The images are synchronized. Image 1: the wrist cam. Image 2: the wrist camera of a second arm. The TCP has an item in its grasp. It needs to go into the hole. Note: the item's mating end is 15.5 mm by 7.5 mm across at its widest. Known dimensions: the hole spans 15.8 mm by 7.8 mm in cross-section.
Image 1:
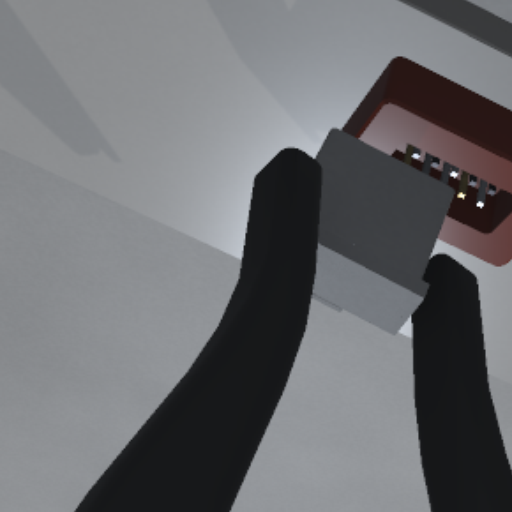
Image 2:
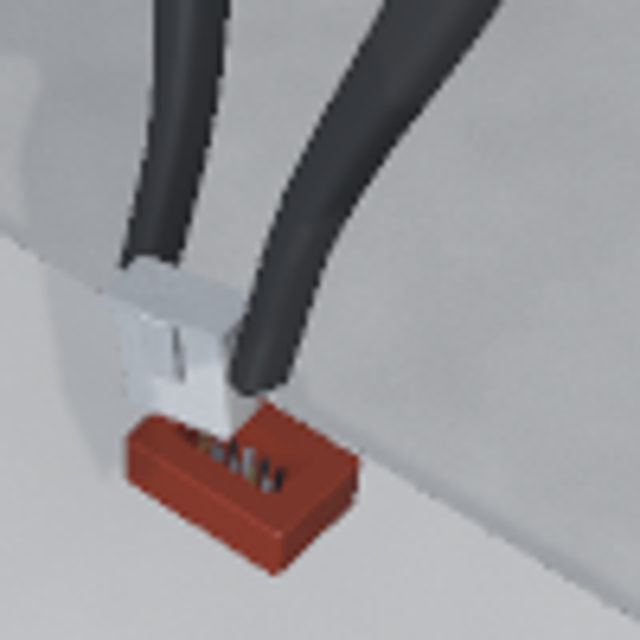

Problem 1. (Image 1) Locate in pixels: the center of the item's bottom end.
(382, 176)
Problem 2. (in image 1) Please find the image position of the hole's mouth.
(446, 189)
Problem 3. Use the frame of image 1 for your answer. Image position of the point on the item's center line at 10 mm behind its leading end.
(355, 237)
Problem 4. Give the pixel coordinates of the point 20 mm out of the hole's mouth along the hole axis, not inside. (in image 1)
(422, 326)
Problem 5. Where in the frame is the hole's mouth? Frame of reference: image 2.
(242, 446)
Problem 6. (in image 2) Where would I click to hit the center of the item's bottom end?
(193, 403)
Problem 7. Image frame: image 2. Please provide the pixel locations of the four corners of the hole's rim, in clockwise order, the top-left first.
(173, 433), (213, 399), (312, 460), (273, 496)
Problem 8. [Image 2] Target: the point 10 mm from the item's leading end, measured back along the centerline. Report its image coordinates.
(185, 338)
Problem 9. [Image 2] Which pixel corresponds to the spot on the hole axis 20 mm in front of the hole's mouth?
(251, 321)
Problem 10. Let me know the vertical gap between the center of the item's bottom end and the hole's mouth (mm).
2.3
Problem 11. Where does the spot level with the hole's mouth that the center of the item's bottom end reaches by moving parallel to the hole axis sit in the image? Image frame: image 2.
(193, 416)
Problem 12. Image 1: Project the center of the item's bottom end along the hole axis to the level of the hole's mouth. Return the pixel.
(386, 161)
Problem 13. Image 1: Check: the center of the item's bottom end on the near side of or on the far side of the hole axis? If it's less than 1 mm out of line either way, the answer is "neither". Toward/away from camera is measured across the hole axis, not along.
Near side
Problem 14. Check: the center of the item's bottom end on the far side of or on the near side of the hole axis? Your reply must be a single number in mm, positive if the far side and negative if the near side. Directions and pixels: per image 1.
-2.6
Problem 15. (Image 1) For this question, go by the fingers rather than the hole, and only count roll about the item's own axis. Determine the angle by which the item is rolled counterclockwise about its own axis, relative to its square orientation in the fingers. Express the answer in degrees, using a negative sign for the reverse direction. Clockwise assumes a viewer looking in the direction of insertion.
19
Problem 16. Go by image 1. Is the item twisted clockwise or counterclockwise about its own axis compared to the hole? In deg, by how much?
5° counterclockwise
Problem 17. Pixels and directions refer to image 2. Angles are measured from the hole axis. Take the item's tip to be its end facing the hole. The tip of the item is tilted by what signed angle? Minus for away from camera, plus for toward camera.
+3°
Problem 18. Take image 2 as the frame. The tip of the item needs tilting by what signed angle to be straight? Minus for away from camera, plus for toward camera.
-3°
